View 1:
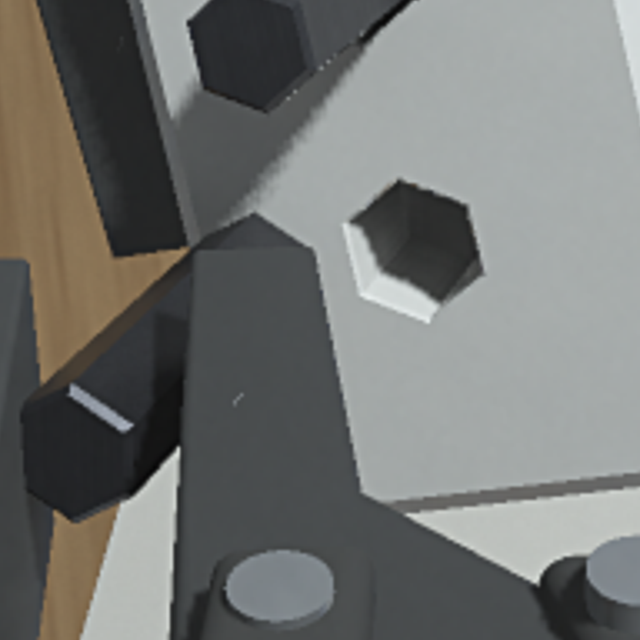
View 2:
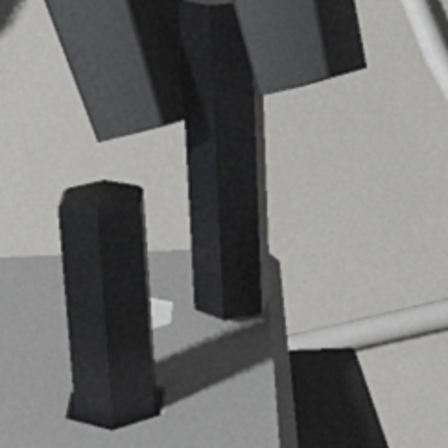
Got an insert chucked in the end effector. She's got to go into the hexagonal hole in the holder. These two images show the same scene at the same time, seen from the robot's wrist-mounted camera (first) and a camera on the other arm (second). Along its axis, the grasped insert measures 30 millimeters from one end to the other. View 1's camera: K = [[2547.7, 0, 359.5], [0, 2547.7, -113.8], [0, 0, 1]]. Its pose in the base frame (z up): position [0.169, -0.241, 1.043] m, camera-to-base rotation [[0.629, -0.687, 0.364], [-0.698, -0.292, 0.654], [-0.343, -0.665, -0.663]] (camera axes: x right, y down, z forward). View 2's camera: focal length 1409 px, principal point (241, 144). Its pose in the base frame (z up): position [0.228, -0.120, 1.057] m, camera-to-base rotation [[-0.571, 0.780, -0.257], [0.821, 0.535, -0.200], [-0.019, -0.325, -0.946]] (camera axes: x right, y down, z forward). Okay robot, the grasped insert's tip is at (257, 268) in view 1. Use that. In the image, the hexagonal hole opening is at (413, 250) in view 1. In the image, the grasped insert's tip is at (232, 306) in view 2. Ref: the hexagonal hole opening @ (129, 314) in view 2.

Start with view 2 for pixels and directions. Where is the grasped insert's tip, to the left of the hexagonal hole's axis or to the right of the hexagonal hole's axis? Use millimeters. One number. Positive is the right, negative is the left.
10.0
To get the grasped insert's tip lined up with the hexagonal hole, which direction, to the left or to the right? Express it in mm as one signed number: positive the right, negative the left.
-10.0
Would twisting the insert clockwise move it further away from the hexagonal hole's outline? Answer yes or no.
Yes
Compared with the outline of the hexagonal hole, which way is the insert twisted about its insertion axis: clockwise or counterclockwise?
It's twisted clockwise.
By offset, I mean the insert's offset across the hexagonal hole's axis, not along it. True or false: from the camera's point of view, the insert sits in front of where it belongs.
True
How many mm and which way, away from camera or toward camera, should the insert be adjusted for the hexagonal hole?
1.0 mm away from the camera.
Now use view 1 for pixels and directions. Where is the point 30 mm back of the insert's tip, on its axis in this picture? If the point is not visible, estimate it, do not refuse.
(72, 454)
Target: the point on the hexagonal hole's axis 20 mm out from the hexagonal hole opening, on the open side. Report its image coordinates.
(318, 365)
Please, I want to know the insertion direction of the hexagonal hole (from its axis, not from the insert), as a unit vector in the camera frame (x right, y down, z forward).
[0.28, -0.18, 0.94]
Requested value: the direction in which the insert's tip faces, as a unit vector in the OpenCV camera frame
[0.28, -0.18, 0.94]
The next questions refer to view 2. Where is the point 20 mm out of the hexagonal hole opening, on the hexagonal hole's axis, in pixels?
(115, 116)
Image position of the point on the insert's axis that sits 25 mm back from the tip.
(221, 54)
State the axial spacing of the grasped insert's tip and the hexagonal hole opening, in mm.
0.7 mm
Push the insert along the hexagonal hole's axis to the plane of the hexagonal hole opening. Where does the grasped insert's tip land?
(233, 312)
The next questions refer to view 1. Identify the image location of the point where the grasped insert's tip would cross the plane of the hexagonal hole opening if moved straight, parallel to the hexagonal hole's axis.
(260, 265)
